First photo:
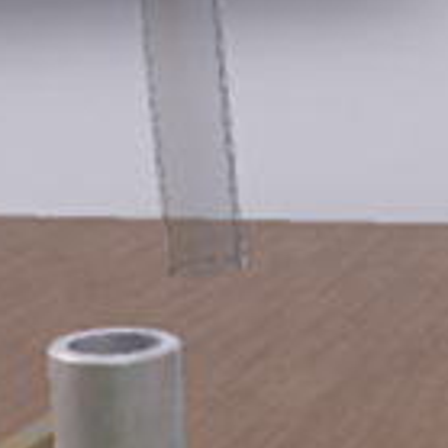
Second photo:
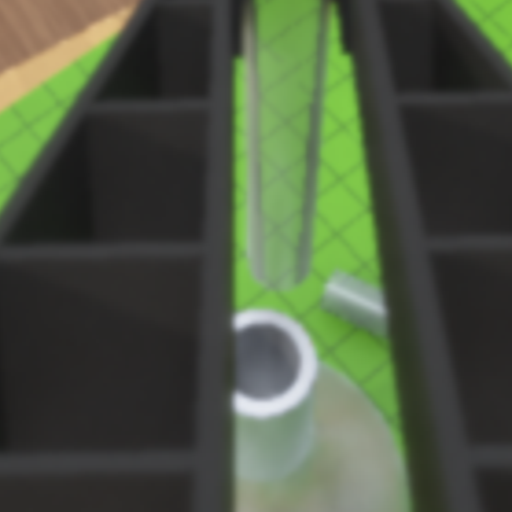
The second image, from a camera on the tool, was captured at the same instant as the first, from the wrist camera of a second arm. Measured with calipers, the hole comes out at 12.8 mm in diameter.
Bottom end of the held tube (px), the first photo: (206, 267)
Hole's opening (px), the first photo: (114, 343)
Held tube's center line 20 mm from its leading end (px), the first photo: (190, 115)
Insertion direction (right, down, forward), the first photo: [0.06, 0.94, 0.33]
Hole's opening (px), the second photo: (261, 361)
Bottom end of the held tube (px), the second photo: (279, 259)
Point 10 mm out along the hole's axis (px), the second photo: (261, 336)
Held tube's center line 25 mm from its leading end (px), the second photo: (281, 203)
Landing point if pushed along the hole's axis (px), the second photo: (279, 282)
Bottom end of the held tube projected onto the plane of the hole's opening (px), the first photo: (207, 330)
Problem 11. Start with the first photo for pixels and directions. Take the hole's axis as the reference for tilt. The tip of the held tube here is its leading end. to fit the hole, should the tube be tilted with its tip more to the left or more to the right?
left
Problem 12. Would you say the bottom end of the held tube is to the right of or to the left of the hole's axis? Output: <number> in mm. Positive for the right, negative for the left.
12.5
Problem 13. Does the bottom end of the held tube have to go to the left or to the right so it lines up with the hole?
Left
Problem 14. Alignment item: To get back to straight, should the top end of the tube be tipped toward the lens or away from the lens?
The top end should be tipped 3° away from the lens.
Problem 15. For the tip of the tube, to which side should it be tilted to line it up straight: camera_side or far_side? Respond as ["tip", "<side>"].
["tip", "camera_side"]
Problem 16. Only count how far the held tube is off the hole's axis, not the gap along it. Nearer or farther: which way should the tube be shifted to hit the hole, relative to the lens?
Nearer
